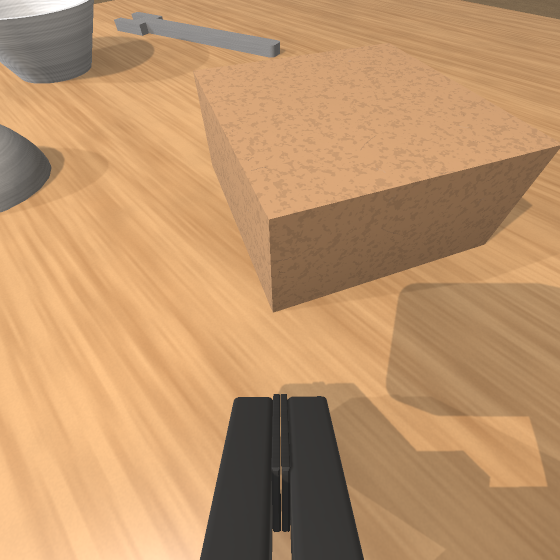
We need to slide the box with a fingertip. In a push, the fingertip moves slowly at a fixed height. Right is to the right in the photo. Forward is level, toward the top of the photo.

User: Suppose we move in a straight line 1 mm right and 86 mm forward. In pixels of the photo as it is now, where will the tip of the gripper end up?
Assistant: [281, 217]

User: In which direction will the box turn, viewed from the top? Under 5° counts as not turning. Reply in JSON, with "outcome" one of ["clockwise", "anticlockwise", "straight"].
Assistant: {"outcome": "clockwise"}
